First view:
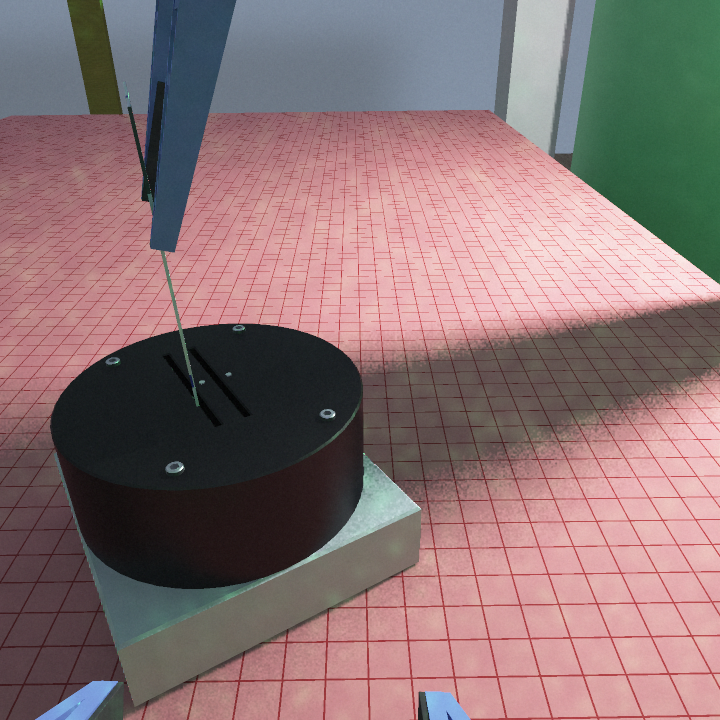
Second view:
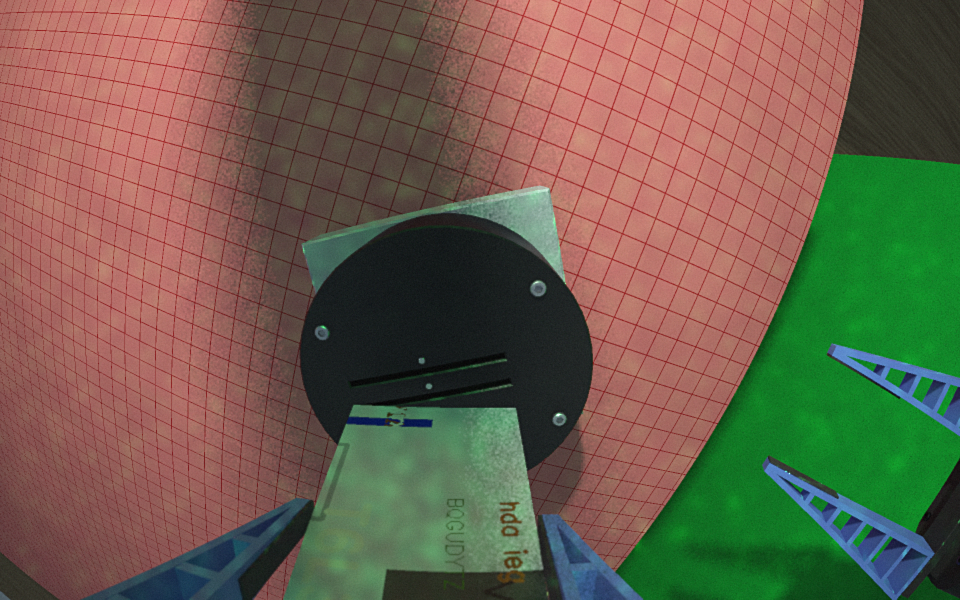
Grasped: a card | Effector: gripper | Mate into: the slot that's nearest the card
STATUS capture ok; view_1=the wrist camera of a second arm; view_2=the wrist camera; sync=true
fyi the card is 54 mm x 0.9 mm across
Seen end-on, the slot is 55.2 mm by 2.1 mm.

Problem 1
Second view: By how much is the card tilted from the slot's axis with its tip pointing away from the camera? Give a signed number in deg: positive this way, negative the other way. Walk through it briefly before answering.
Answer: Tip at (433, 408)
50 mm back along its center line: (421, 521)
If it were straight, that would be at (419, 514)
The difference has a component of 7.3 px farther from the camera
At about 2.87 px/mm, that's 7.3 / 2.87 = 2.5 mm
Its rear end leans asin(2.5 / 50) = 3° that way, so its tip points closer to the camera
So: -3

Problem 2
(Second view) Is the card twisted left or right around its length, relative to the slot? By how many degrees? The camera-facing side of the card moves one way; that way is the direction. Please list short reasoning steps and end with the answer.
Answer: Across its tip, its midline runs from (357, 405) to (511, 408)
Matched to the slot, that would run from (361, 419) to (510, 394)
So it's rolled about 13° right
So: 13 degrees right

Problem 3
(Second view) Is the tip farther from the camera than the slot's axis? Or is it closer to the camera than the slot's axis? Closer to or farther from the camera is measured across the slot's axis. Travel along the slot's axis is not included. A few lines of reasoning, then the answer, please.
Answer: The second view: tip at (433, 408), slot at (432, 396)
The first view: tip at (188, 364), slot at (189, 386)
Let g be the gap along the axis, d the offset away from the second view's camera, and s the offset to the right in the second view
s ≈ 1.1 mm
In the second view it looks 3.7 mm out along the axis: 0.49 g + 0.87 d - 0.01 s = 3.7
In the first view it looks 7.4 mm out along the axis: 0.86 g + 0.07 d - 0.5 s = 7.4
Solving: g = 9.3 mm, d = -1.0 mm
So: Closer

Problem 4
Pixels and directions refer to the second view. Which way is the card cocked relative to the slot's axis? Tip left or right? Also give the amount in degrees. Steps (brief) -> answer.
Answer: Tip at (433, 408)
50 mm back along its center line: (421, 521)
If it were straight, that would be at (419, 514)
The difference has a component of 3.7 px right
At about 4.24 px/mm, that's 3.7 / 4.24 = 0.9 mm
Its rear end leans asin(0.9 / 50) = 1° that way, so its tip points left
So: 1 degree left
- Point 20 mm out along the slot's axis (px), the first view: (181, 335)
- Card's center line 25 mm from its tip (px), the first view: (173, 297)
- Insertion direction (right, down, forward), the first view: [0.01, 0.87, 0.49]
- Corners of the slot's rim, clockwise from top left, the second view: (358, 406), (508, 379), (509, 384), (360, 411)
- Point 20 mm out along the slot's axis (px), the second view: (427, 427)
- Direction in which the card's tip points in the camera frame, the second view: [-0.03, -0.34, 0.94]
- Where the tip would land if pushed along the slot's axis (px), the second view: (435, 394)
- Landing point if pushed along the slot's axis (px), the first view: (192, 387)
